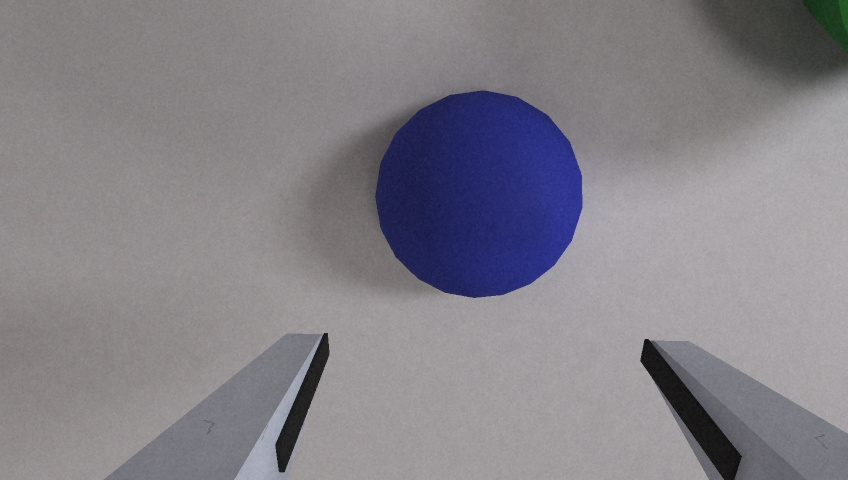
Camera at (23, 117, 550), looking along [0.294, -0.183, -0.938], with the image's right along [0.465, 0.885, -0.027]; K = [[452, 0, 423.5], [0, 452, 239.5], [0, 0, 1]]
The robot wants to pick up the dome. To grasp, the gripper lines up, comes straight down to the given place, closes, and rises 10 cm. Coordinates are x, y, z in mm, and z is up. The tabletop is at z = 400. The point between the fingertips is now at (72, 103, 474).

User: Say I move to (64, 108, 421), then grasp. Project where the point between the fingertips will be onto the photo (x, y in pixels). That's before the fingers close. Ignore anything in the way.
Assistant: (472, 217)

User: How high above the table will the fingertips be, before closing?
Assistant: 21 mm

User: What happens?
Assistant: It slips out of the fingers as they lift.

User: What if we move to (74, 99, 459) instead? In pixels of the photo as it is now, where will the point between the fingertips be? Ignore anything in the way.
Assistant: (467, 324)
